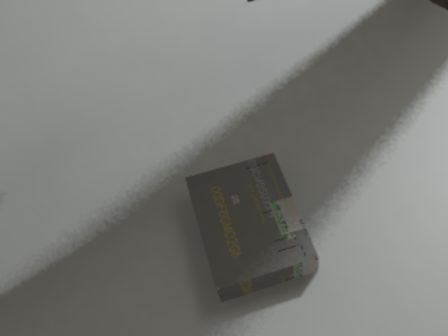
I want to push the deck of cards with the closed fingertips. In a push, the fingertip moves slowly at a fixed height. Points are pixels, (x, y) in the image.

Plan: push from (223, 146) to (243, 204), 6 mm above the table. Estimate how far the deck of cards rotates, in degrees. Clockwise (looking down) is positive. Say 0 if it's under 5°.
0
